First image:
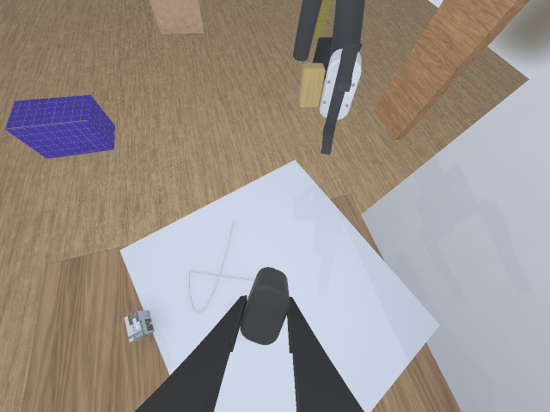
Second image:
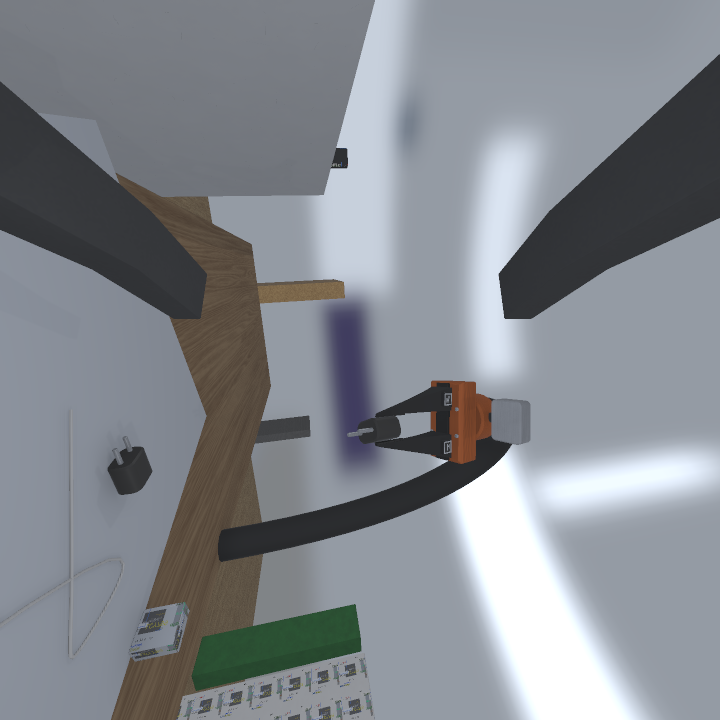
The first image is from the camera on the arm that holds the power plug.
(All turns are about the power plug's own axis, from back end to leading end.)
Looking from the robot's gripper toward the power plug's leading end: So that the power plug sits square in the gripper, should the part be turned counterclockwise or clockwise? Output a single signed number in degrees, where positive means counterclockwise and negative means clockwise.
20
